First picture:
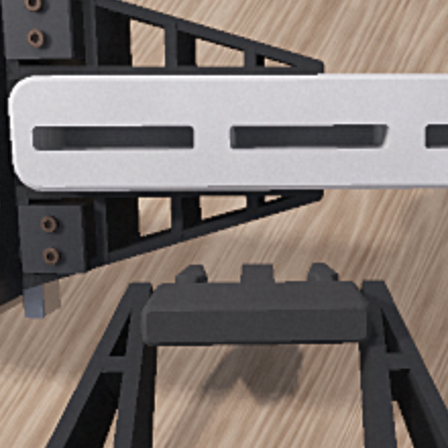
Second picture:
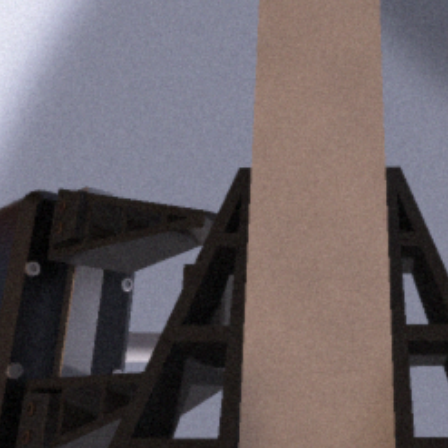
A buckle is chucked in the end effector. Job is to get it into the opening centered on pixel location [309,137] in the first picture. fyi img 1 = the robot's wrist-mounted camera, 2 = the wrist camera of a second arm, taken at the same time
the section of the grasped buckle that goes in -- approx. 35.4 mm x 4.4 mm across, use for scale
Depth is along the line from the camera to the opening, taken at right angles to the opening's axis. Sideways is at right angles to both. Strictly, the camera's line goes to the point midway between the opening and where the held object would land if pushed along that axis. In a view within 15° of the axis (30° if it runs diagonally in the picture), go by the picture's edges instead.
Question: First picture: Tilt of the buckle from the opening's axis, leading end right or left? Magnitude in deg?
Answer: left, 1 degree
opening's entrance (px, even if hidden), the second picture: (318, 224)
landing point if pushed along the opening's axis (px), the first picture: (257, 270)
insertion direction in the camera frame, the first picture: [-0.02, -0.20, 0.98]
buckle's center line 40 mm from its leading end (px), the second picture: (221, 303)

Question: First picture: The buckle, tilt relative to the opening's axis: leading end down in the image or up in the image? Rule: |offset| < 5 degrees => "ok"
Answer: ok

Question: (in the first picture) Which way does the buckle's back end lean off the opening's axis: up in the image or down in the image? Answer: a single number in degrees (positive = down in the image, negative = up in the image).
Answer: -1
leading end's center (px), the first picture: (257, 272)
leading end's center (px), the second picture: (191, 278)
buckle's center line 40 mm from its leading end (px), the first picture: (257, 318)
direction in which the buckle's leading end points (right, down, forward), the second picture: [-0.01, -0.35, -0.94]
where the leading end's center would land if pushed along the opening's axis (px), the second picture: (188, 275)

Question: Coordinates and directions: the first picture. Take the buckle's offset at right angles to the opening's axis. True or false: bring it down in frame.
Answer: False

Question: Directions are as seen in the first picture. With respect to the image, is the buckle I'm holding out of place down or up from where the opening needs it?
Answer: down
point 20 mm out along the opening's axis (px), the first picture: (315, 139)
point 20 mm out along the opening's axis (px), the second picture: (320, 245)

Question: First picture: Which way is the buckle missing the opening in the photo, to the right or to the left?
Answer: It's missing it to the left.

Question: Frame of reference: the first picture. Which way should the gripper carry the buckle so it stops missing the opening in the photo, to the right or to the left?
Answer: It should carry it to the right.

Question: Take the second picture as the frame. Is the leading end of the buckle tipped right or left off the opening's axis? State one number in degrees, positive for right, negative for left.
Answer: -1
